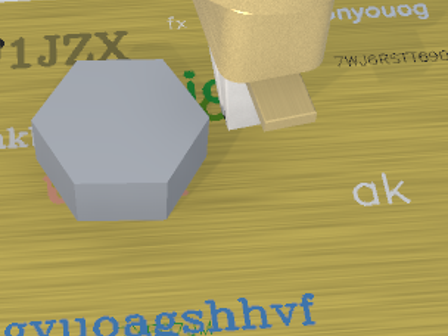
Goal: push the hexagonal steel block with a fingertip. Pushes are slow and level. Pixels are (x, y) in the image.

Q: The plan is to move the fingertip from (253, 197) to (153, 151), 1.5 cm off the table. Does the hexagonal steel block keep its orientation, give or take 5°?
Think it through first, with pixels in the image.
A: In the image, it goes mostly left.
The center of mass is at (120, 138).
The push's line passes through the center of mass.
Pushing left, through the center of mass, slides it with almost no turn.
Answer: Yes.
